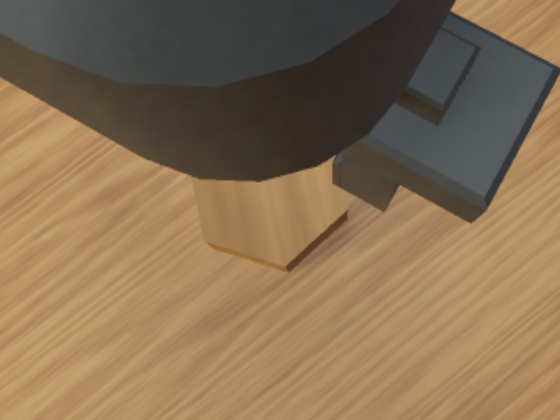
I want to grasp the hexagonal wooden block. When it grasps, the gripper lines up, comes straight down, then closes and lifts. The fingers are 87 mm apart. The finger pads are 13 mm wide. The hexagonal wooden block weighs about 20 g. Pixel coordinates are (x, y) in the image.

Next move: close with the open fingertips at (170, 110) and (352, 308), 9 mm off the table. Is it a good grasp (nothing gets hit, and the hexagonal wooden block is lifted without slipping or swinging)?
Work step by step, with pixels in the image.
Way in: clear.
The fingers overlap it by 10 mm from their tips.
Width at the pads: 43 mm
Once gripped, the pads press on it head-on.
Weight: about 20 g
Center of mass: (270, 191), 6 mm horizontally from the middle of where it's gripped
The pads can hold that.
Answer: Yes
